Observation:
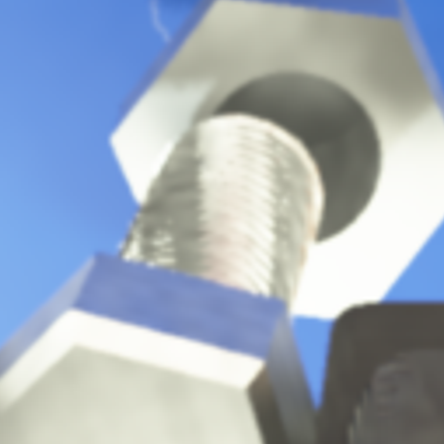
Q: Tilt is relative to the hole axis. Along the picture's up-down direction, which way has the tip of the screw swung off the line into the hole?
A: Upward
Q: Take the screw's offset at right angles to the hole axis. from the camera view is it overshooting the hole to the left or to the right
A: to the left
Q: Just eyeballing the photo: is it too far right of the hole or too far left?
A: It's too far left.
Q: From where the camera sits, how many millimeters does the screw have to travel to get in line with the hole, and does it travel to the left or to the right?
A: 2 mm, to the right
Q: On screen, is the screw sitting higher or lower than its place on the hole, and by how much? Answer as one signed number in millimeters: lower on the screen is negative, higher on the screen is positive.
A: -1 mm
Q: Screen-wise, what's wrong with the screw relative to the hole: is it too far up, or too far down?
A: It's too far down on the screen.
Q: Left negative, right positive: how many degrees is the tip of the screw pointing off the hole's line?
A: 5°
